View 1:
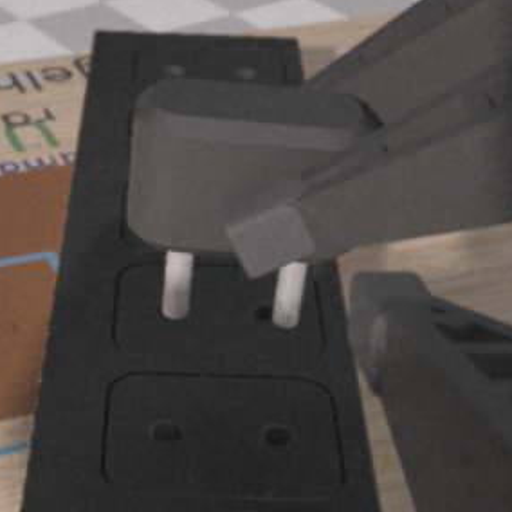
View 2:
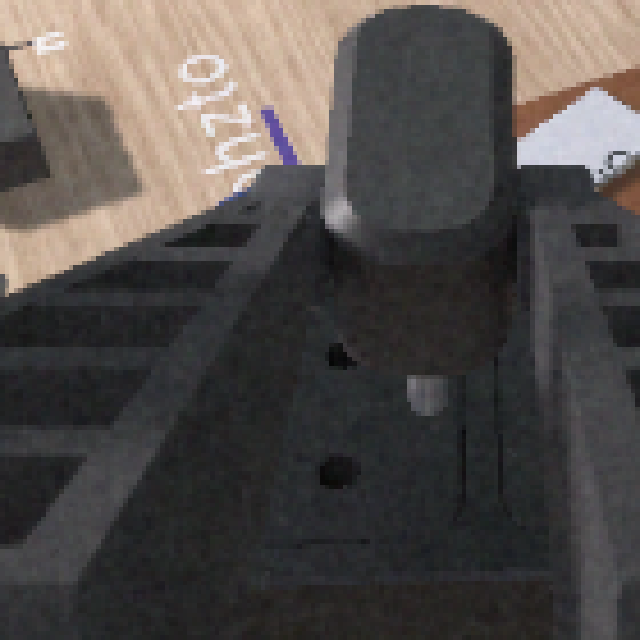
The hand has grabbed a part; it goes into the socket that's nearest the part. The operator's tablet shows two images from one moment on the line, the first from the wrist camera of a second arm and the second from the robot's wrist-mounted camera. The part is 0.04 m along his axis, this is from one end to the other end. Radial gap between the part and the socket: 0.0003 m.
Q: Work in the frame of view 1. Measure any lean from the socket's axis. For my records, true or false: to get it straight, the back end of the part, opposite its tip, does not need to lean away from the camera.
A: True
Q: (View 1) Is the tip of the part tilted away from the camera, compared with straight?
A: No
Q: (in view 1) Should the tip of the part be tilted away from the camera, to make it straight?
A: Yes
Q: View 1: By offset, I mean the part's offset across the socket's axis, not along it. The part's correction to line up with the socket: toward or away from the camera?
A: Toward
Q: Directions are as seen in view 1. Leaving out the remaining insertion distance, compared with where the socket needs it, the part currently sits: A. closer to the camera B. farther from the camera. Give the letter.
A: B
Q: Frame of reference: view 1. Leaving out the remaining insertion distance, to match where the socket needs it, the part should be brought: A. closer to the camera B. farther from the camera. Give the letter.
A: A
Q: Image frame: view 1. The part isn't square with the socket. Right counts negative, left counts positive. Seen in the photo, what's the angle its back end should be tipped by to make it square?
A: 2°
